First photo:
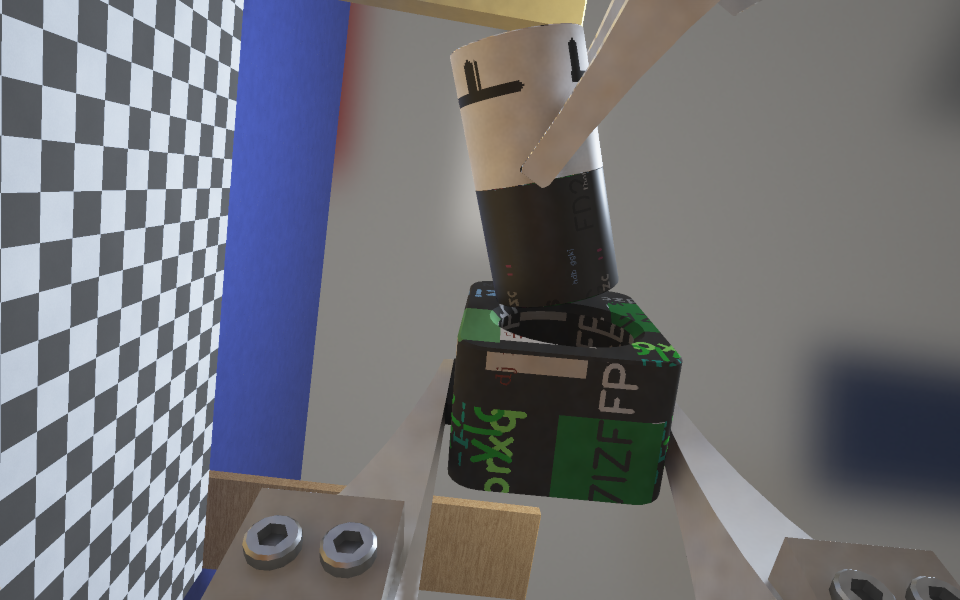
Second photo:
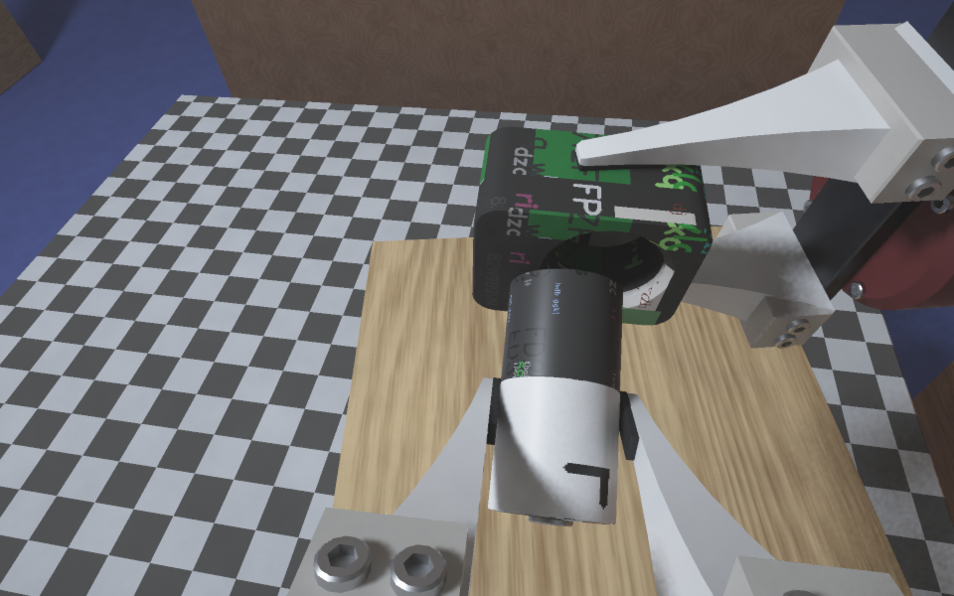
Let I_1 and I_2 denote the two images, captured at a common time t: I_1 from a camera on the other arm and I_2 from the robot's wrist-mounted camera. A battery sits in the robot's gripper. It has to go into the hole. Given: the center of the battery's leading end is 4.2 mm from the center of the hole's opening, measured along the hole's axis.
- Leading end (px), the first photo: [556, 290]
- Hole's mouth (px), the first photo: [566, 321]
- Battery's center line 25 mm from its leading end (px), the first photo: [537, 171]
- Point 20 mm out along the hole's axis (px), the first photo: [578, 221]
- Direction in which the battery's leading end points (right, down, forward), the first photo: [0.19, 0.96, 0.23]
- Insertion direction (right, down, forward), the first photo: [-0.08, 0.97, 0.24]
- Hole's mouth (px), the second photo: [605, 274]
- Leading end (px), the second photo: [565, 288]
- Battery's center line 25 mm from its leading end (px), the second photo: [558, 395]
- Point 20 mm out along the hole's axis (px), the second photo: [606, 348]
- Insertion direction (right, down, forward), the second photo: [0.11, -0.81, 0.57]
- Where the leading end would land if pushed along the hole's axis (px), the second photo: [566, 274]
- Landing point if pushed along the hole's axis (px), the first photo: [554, 308]

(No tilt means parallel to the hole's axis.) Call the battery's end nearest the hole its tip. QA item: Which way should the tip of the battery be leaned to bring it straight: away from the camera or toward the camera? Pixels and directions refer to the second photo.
The tip should be leaned 15.2° away from the camera.

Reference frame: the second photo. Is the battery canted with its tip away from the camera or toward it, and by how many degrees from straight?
Tip toward the camera, 15.2°

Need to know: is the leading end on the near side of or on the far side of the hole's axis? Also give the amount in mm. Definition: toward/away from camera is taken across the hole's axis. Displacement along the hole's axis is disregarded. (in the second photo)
0.1 mm to the far side

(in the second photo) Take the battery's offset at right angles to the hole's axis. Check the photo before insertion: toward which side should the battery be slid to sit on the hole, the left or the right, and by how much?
The right, 9.0 mm

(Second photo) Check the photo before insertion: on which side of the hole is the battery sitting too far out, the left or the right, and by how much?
The left, 9.0 mm

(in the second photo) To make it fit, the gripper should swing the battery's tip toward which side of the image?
Left

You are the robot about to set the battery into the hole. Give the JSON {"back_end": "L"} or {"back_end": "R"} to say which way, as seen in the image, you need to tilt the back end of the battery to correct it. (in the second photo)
{"back_end": "R"}
